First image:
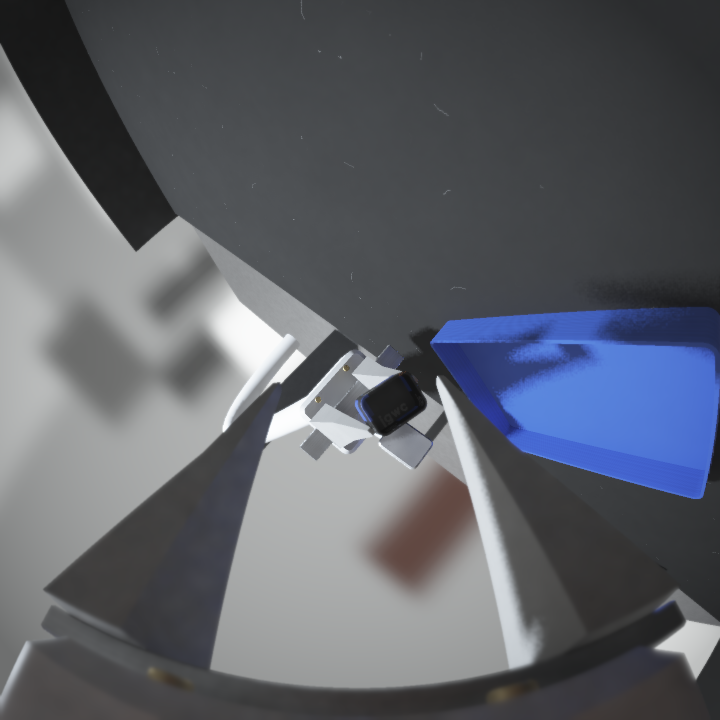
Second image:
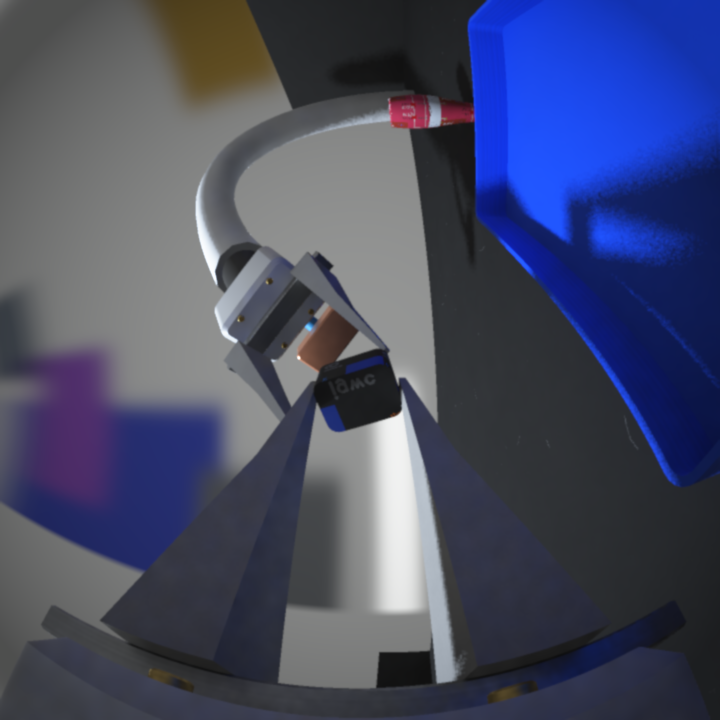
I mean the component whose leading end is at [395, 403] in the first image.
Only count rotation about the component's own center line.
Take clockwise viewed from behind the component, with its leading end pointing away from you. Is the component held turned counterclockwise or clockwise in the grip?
counterclockwise
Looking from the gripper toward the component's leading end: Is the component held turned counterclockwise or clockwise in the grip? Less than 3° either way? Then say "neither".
counterclockwise
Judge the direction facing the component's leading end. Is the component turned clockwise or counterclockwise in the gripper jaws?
clockwise
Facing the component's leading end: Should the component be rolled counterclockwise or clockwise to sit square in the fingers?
counterclockwise
